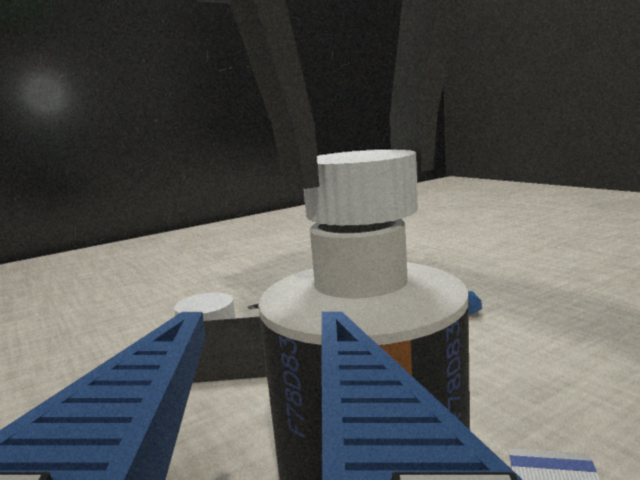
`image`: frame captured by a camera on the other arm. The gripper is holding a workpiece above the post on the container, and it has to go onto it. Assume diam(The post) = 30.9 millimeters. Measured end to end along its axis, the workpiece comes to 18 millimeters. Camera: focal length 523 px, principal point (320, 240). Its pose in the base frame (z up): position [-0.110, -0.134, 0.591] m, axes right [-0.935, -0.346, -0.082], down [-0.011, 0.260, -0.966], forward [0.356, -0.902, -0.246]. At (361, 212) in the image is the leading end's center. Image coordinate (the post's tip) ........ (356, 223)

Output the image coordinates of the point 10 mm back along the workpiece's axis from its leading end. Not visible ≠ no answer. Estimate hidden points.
(359, 182)

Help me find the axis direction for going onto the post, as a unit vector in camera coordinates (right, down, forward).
[0.08, 0.97, 0.25]

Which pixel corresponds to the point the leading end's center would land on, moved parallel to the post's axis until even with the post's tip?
(361, 219)

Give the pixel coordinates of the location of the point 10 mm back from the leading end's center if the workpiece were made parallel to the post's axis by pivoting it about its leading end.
(359, 182)

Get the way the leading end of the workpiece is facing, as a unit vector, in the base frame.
[0.00, 0.00, -1.00]

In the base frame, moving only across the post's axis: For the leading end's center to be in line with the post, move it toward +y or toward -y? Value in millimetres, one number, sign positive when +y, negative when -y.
5.6

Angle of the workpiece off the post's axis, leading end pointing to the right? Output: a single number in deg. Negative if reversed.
0.0

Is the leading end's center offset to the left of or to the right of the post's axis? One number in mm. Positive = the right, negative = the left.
1.7

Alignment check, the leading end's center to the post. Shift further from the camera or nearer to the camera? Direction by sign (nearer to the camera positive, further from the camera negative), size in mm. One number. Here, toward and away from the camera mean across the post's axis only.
5.3

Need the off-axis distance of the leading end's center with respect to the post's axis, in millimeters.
5.6
